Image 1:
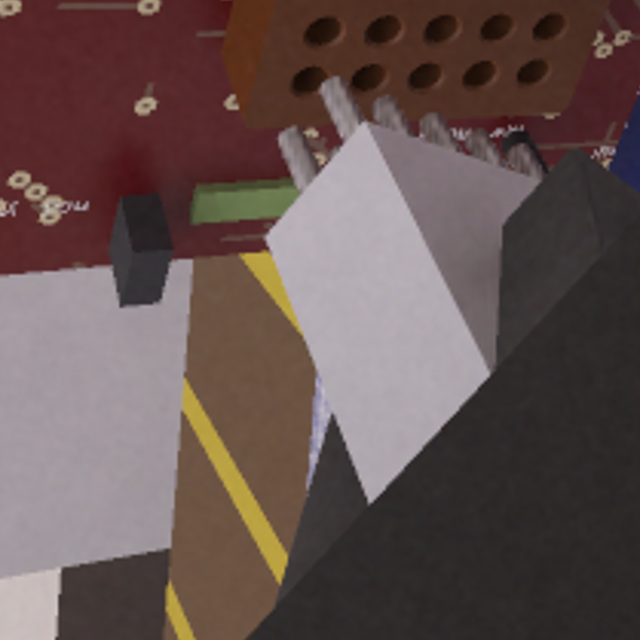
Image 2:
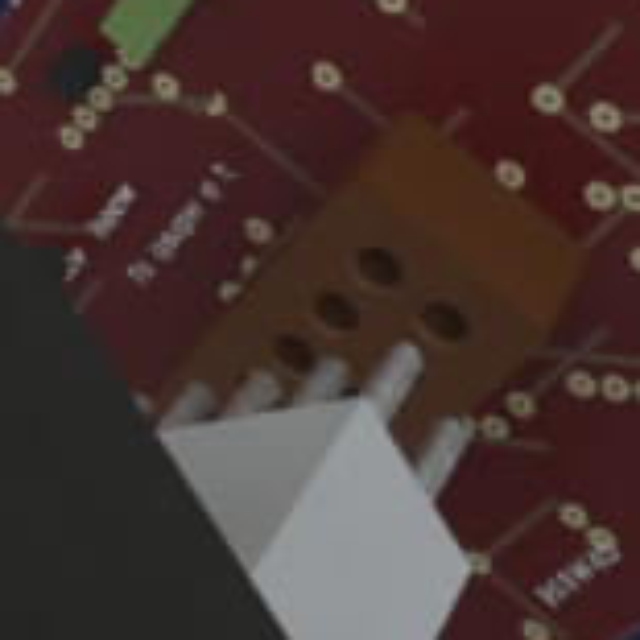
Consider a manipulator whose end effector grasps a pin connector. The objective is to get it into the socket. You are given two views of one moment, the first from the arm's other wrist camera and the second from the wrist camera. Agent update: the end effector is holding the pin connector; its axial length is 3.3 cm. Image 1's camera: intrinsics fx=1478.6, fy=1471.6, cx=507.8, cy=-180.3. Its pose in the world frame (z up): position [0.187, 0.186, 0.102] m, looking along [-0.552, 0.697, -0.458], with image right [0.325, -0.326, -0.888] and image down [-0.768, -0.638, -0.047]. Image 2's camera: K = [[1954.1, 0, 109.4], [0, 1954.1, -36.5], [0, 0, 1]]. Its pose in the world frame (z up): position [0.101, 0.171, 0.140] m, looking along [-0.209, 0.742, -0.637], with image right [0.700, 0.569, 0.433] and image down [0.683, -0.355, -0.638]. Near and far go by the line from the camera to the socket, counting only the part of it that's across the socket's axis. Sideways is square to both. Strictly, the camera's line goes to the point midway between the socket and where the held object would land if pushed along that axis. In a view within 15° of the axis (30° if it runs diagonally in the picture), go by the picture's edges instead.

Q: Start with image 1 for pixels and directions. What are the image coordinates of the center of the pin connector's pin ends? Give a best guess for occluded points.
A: (410, 145)
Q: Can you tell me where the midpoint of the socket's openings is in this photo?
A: (434, 54)
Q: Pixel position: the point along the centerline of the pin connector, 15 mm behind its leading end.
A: (489, 296)
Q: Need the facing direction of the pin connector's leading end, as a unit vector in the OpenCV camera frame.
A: [-0.41, -0.54, 0.74]
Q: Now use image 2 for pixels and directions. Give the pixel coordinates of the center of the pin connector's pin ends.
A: (287, 418)
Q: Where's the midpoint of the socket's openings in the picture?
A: (323, 383)
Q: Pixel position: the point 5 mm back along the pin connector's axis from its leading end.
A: (249, 475)
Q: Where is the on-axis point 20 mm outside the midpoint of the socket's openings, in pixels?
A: (182, 602)
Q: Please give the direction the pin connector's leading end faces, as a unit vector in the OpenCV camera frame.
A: [0.50, -0.47, 0.73]
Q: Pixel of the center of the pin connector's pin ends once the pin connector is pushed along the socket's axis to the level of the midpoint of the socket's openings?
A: (346, 329)
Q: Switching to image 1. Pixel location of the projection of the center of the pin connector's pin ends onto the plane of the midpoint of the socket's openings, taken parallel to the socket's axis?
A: (376, 69)
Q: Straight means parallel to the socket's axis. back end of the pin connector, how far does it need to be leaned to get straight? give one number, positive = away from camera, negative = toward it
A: -2°
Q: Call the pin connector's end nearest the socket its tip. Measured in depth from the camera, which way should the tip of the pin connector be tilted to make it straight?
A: Away from the camera
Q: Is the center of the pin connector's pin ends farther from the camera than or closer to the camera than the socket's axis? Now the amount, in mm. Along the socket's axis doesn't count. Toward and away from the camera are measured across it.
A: Closer, 1.5 mm
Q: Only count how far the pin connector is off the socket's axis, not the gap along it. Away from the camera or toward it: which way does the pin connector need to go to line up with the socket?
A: away
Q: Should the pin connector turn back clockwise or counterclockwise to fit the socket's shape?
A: counterclockwise
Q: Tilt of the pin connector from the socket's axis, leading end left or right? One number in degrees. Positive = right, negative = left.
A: -3
